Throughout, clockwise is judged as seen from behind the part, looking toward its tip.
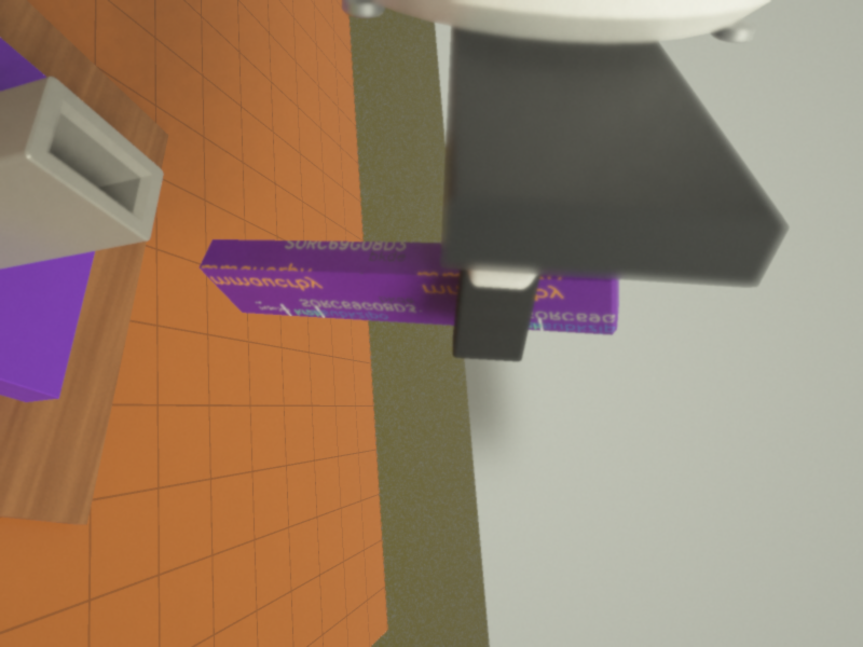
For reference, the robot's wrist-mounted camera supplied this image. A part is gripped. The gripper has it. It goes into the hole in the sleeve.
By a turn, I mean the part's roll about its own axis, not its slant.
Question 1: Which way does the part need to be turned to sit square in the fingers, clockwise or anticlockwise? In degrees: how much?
16° clockwise

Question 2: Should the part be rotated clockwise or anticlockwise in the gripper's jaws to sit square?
clockwise
